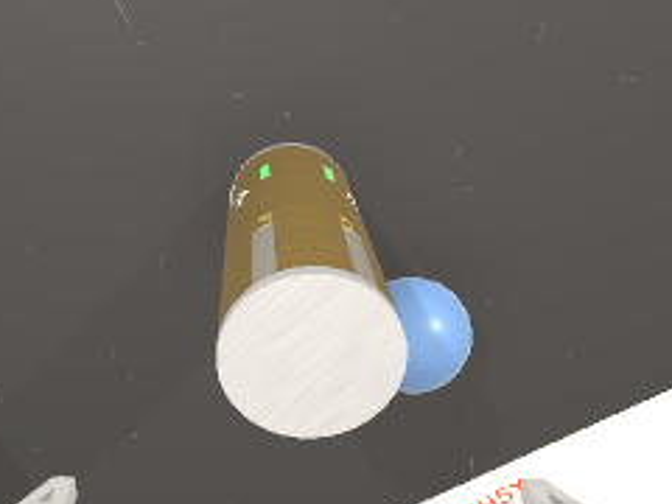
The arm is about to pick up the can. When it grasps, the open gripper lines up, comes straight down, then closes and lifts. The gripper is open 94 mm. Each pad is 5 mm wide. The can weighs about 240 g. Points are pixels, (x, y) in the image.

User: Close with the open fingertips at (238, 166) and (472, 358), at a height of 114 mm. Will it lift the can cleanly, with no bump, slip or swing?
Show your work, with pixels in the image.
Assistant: Way in: clear.
The fingers overlap it by 20 mm from their tips.
They meet a corner or a slope.
That's too steep for friction to hold.
Answer: No
